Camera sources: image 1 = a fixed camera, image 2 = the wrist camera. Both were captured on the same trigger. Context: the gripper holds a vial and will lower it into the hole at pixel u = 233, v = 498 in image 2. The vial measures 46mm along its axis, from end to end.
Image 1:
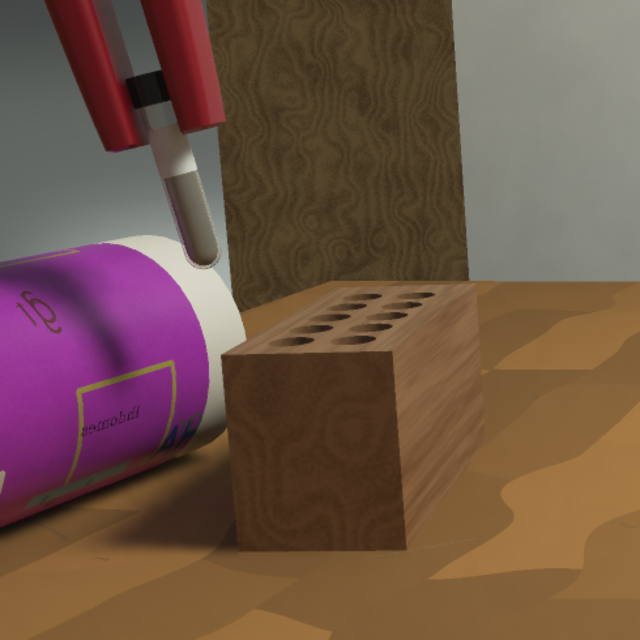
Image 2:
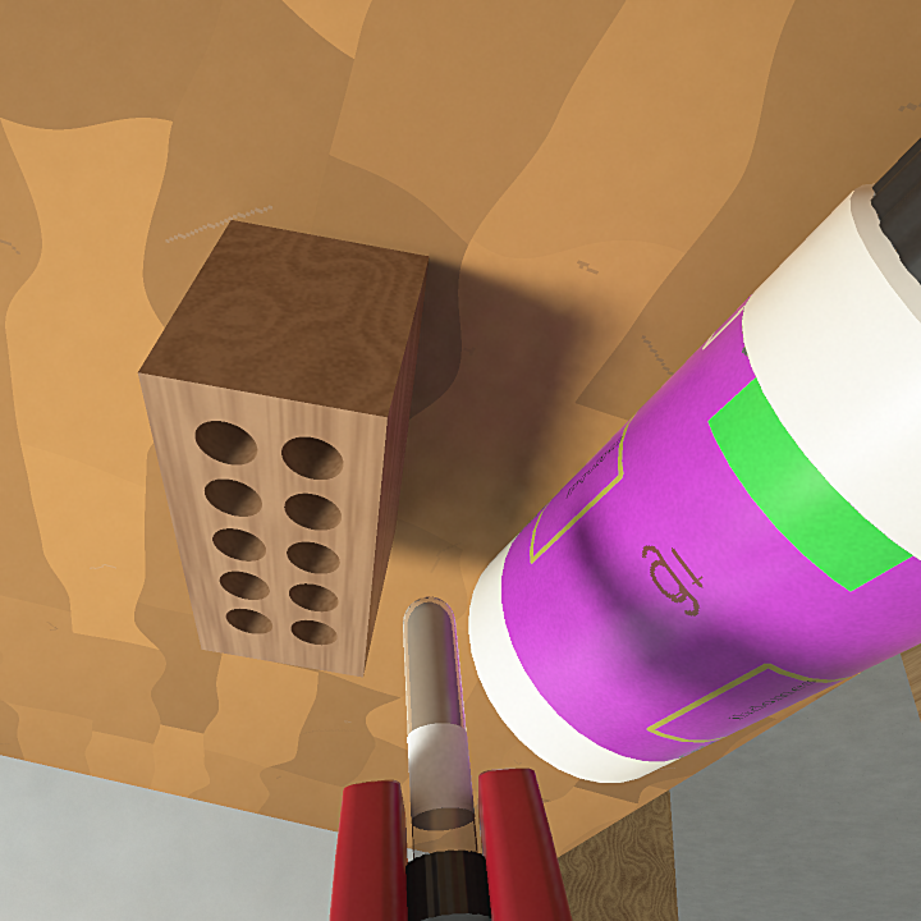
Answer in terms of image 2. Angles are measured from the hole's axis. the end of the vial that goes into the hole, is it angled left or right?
left

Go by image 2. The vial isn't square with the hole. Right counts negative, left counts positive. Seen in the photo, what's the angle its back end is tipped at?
-11°

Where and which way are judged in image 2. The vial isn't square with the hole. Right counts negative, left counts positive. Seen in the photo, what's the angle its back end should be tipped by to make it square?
11°

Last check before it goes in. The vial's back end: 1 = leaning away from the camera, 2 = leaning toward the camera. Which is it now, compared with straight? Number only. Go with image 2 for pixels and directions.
2

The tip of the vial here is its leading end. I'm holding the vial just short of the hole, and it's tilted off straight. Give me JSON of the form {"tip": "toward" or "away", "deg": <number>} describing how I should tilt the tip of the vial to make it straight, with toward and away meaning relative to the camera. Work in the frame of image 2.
{"tip": "toward", "deg": 4}

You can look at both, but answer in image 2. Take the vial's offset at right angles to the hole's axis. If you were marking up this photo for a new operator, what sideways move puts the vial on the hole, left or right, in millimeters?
Left, 35.5 mm

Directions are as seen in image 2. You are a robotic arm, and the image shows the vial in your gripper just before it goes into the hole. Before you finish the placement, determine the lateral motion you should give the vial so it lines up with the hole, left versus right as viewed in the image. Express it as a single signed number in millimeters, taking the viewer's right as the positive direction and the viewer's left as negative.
-35.5 mm
